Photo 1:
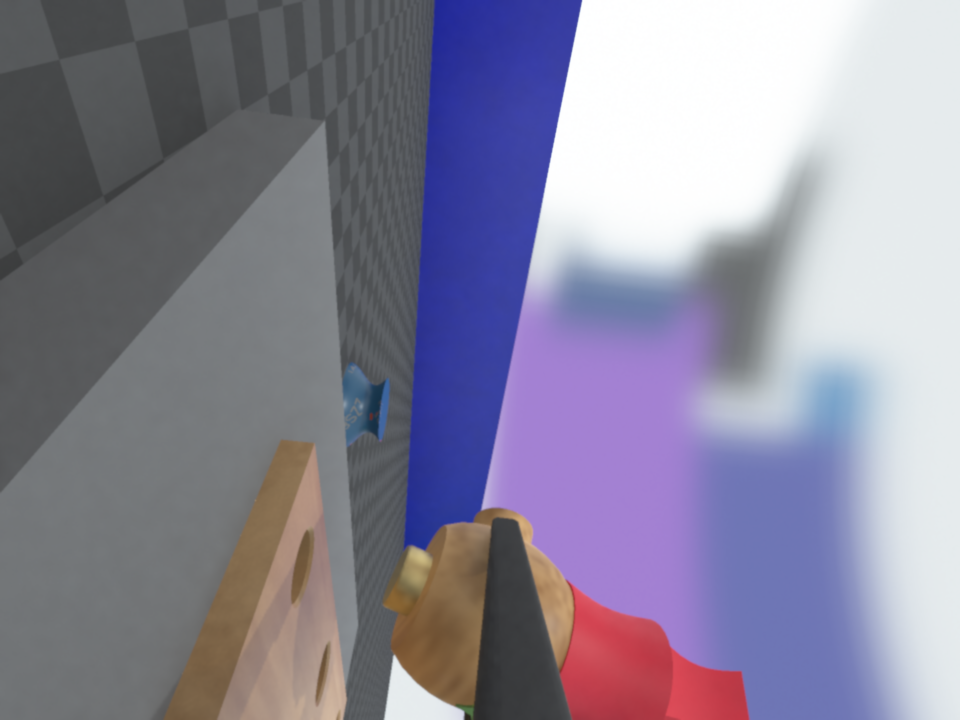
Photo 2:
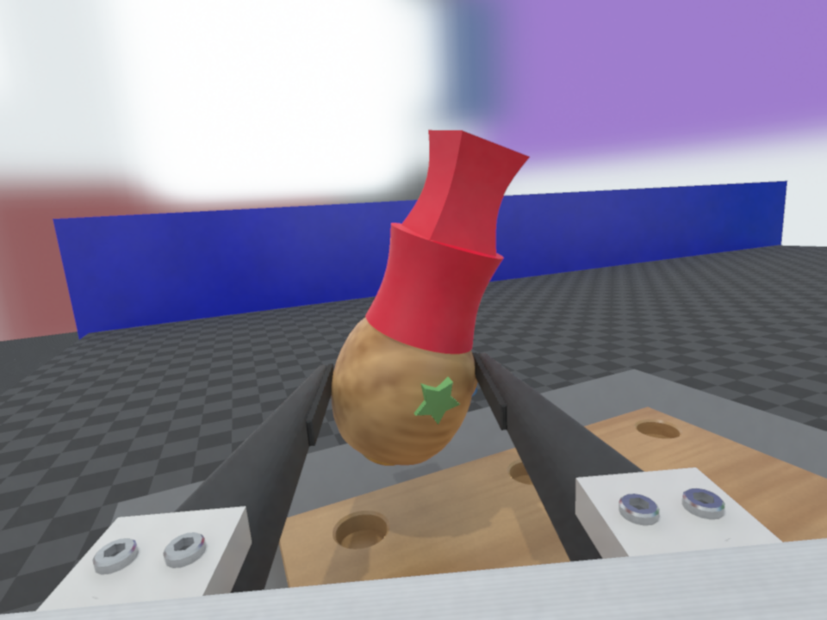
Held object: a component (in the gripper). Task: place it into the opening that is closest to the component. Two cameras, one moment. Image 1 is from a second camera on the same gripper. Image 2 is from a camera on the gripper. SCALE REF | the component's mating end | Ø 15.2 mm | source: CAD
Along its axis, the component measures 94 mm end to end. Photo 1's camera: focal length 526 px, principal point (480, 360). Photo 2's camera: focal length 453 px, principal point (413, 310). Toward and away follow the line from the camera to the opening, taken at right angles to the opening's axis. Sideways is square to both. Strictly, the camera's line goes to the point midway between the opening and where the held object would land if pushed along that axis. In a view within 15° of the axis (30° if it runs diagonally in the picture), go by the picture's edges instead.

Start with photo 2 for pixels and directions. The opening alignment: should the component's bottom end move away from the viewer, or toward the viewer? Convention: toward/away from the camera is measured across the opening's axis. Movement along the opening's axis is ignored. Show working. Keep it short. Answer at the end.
Photo 2: tip at (381, 451), opening at (361, 528)
Photo 1: tip at (395, 574), opening at (303, 566)
Let g be the gap along the axis, d the offset away from photo 2's camera, and s the offset to the right in photo 2
s ≈ 8.3 mm
In photo 2 it looks 20.5 mm out along the axis: 0.81 g + 0.59 d - 0.02 s = 20.5
In photo 1 it looks 0.0 mm across the axis (down is positive): -0.73 d + 0.68 s = 0.0
Solving: g = 19.9 mm, d = 7.7 mm
Answer: Toward

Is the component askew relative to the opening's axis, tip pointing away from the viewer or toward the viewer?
Away

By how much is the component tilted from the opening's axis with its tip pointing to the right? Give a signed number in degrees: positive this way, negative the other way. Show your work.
Tip at (381, 451)
50 mm back along its center line: (428, 300)
If it were straight, that would be at (367, 291)
The difference has a component of 58.0 px to the right
At about 3.5 px/mm, that's 58.0 / 3.5 = 16.6 mm
Its back end leans asin(16.6 / 50) = 19° that way, so its tip points to the left
Answer: -19
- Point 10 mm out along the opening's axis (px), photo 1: (348, 570)
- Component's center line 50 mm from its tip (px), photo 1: (574, 655)
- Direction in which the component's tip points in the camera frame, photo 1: [-0.89, -0.45, -0.09]
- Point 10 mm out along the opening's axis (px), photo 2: (358, 498)
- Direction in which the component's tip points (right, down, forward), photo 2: [-0.28, 0.93, 0.25]
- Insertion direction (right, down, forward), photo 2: [0.07, 0.98, 0.20]
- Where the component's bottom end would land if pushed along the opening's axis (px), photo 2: (386, 508)
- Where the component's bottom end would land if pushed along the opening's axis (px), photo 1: (313, 566)
